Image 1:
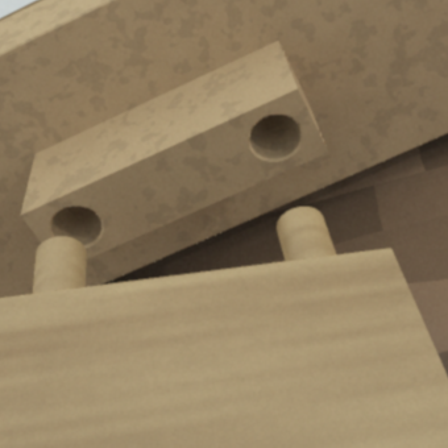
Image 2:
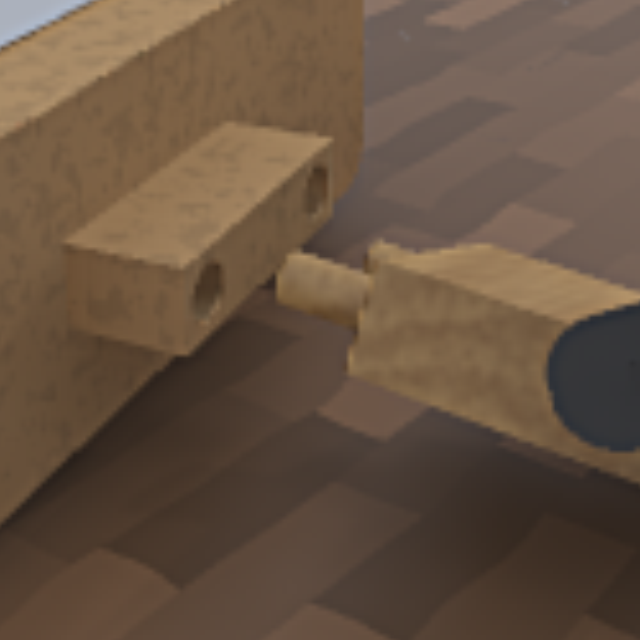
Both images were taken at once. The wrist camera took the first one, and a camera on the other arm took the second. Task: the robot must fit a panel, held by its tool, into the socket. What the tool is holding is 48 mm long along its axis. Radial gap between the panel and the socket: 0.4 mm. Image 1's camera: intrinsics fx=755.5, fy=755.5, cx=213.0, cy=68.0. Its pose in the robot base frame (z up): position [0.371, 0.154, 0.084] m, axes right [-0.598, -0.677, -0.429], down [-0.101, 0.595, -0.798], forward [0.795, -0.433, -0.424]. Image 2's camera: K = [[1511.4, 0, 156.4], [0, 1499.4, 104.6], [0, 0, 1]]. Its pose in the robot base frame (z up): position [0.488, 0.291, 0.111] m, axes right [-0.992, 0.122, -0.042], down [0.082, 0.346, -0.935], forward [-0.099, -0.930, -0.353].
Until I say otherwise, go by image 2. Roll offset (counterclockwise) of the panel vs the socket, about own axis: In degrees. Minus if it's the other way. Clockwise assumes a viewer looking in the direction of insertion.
-22
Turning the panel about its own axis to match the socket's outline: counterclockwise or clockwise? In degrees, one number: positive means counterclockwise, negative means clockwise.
22
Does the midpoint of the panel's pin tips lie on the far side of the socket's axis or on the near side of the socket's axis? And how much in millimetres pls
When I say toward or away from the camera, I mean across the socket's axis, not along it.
1 mm to the far side
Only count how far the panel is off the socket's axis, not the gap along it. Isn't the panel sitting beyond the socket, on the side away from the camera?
Yes
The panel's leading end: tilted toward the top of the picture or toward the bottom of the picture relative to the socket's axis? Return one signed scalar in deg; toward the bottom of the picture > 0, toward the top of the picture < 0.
-7
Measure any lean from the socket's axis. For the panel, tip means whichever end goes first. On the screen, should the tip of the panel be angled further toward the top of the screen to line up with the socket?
No
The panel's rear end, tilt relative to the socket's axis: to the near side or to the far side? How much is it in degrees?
3 deg to the far side
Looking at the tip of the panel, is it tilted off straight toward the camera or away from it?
Toward
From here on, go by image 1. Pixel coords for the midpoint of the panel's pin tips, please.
(181, 235)
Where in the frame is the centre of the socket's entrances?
(174, 183)
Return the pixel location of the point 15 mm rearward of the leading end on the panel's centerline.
(194, 330)
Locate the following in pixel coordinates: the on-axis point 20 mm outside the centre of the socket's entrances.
(180, 280)
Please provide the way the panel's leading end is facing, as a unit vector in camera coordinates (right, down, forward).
[-0.13, -0.55, 0.83]
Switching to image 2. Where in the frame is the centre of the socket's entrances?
(265, 238)
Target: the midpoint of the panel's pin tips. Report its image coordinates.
(330, 268)
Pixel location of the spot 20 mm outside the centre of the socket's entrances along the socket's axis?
(417, 268)
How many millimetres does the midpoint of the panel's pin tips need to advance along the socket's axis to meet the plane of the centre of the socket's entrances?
9 mm
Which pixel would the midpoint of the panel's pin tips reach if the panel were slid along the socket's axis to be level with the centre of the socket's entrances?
(264, 255)
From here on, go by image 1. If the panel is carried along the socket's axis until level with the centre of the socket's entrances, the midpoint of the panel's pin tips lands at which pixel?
(179, 196)
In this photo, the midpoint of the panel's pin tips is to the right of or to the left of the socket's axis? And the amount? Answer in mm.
1 mm right
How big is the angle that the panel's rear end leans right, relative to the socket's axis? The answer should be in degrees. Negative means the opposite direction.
3
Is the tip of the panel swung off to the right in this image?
No.
